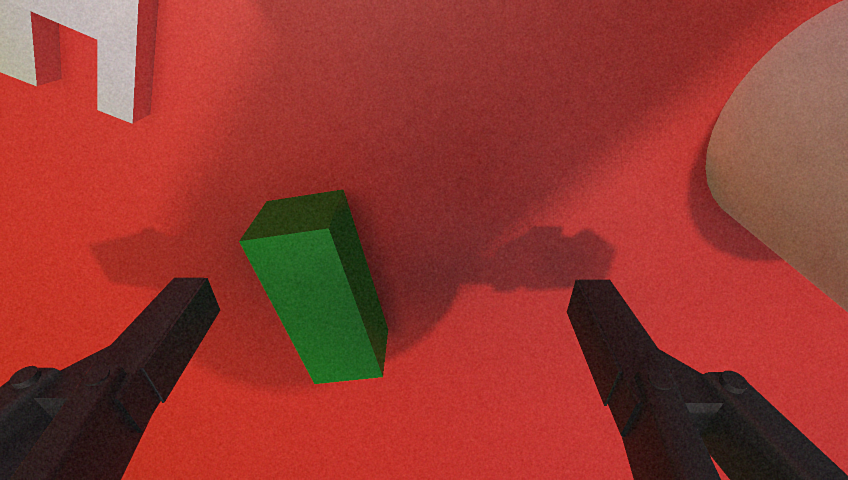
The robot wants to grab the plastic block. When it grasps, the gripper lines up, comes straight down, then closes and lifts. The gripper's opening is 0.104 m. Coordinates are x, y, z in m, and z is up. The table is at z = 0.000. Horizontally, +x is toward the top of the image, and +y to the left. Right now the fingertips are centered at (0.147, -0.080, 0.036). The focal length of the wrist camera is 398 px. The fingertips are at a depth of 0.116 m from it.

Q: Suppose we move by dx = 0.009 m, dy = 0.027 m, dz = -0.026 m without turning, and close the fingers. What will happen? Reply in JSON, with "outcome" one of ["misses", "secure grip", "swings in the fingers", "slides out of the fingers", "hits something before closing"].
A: {"outcome": "secure grip"}
